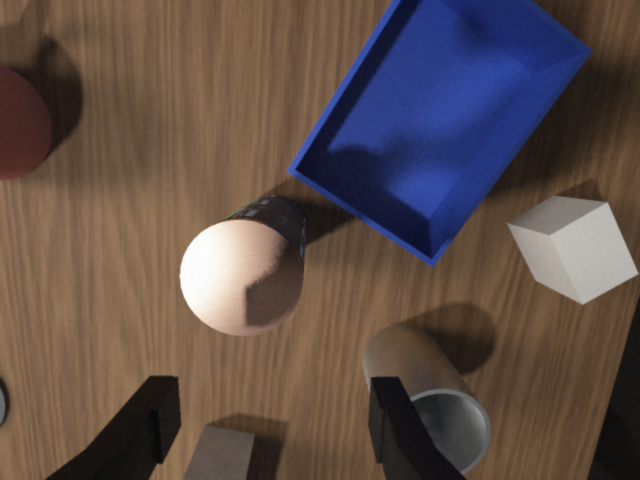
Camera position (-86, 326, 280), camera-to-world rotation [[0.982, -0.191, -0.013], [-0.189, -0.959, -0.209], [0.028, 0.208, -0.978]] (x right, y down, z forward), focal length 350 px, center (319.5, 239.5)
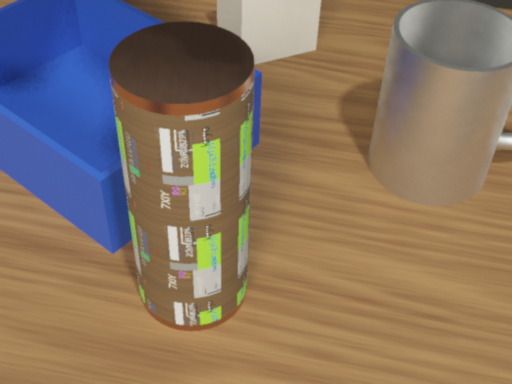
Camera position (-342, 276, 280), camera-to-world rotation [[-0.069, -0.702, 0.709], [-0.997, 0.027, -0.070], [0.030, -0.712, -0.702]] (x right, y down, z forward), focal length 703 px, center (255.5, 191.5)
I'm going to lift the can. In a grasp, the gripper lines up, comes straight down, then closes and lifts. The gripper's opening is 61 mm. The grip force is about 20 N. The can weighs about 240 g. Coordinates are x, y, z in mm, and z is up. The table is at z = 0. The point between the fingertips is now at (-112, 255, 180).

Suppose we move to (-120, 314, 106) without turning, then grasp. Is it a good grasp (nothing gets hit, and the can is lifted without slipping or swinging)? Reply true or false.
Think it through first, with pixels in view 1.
Open fingertips: (186, 201) and (309, 203)
Their height above the table: 106 mm
Way in: clear.
The fingers overlap it by 28 mm from their tips.
They meet a corner or a slope.
That's too steep for friction to hold.
Answer: false

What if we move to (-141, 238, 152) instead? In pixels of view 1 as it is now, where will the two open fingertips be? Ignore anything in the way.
(146, 404) and (294, 404)

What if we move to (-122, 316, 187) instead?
(67, 226) and (298, 230)
